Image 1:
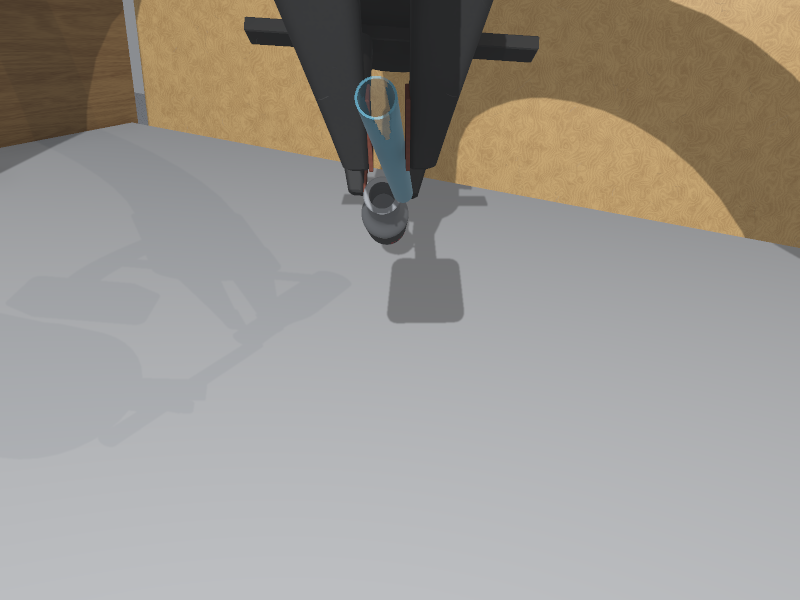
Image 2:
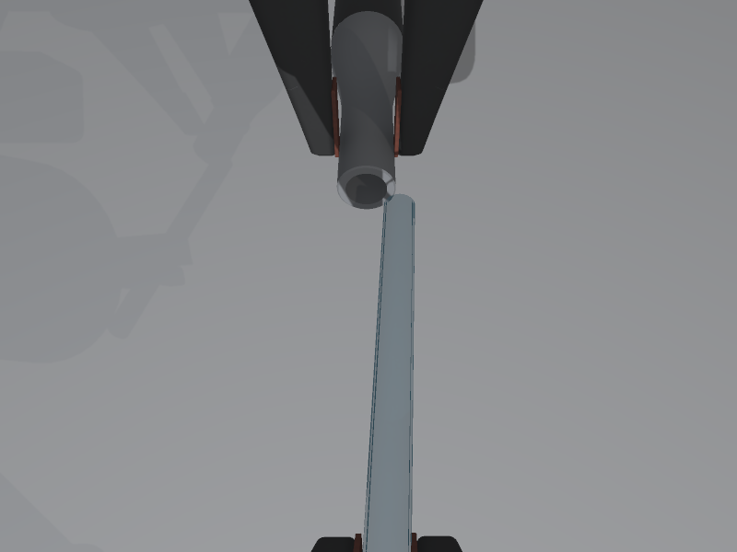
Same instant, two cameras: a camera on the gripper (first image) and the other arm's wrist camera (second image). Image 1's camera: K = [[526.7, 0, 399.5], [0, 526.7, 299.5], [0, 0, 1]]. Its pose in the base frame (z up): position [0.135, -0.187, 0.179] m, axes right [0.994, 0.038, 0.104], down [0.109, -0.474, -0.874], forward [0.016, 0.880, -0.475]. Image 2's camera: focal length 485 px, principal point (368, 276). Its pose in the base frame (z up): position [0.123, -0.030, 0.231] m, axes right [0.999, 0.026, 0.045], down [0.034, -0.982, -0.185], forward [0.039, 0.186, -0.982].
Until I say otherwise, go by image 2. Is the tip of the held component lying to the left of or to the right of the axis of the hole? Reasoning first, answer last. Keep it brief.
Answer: Tip at (399, 205), hole at (366, 189)
Gap along the axis ≈ 5.9 mm
Pushed straight in, it lands at (398, 188)
Its miss has a component of 32.3 px to the right
Scale that way ≈ 4.0 px/mm
Offset = 32.3 / 4.0 = 8.1 mm
Answer: right

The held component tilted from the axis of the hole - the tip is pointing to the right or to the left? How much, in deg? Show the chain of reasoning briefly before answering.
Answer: Tip at (399, 205)
50 mm back along its center line: (392, 402)
If it were straight, that would be at (408, 402)
The difference has a component of 16.4 px to the left
At about 5.51 px/mm, that's 16.4 / 5.51 = 3.0 mm
Its tail end leans asin(3.0 / 50) = 3° that way, so its tip points to the right
Answer: right, 3°

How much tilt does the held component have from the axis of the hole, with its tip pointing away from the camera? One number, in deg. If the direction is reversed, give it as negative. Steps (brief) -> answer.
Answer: If it were straight, the held component would be seen about 45° from end-on
It's seen about 46° from end-on
Its tail end leans 46 - 45 = 1° further from the camera, so its tip points nearer to the camera
Answer: -1
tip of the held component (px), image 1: (403, 192)
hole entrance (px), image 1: (382, 195)
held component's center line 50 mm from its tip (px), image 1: (395, 166)
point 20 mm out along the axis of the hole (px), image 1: (380, 186)
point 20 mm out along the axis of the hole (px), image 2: (365, 251)
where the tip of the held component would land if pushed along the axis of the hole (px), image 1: (402, 195)
